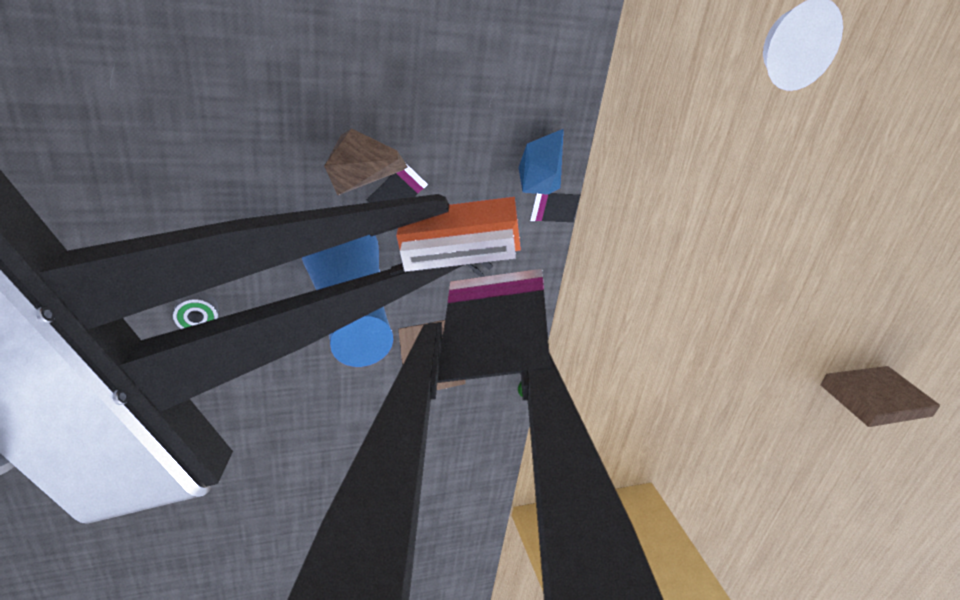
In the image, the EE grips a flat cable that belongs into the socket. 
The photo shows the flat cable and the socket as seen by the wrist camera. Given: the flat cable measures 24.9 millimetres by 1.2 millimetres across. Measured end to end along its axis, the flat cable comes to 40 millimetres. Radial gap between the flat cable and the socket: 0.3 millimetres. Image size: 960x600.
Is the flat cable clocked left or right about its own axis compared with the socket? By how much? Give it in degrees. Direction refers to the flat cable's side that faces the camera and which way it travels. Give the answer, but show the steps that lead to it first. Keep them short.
Across its tip, its midline runs from (450, 283) to (542, 270)
Matched to the socket, that would run from (450, 281) to (542, 272)
So it's rolled about 3° left
Answer: 3° left
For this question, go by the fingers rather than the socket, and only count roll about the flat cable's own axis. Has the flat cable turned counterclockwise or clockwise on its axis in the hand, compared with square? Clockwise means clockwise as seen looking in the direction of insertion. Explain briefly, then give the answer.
Across its tip, its midline runs from (450, 283) to (542, 270)
Square in the fingers, that would run from (449, 275) to (542, 278)
So it's rolled about 11° counterclockwise
Answer: Counterclockwise
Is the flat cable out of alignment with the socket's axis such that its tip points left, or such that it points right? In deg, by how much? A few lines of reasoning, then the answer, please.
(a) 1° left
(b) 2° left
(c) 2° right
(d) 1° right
Tip at (496, 277)
30 mm back along its center line: (493, 346)
If it were straight, that would be at (498, 345)
The difference has a component of 4.8 px left
At about 4.4 px/mm, that's 4.8 / 4.4 = 1.1 mm
Its tail end leans asin(1.1 / 30) = 2° that way, so its tip points right
Answer: c
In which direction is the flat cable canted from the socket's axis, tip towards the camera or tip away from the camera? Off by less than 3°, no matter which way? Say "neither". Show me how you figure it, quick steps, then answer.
Tip at (496, 277)
30 mm back along its center line: (493, 346)
If it were straight, that would be at (498, 345)
The difference has a component of 0.8 px away from the camera
At about 3.48 px/mm, that's 0.8 / 3.48 = 0.2 mm
Its tail end leans asin(0.2 / 30) = 0° that way
Answer: neither
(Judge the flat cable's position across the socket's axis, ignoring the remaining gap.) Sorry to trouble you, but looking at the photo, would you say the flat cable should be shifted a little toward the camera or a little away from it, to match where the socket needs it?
toward
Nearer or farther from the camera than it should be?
farther
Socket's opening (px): (458, 254)
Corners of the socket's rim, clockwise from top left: (410, 257), (505, 246), (506, 252), (411, 263)
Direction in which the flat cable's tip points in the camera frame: [0.03, -0.55, 0.83]
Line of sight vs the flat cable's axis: 32°
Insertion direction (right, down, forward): [0.00, -0.55, 0.84]
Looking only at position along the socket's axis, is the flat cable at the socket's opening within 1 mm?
Yes
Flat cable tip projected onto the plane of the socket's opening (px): (496, 275)
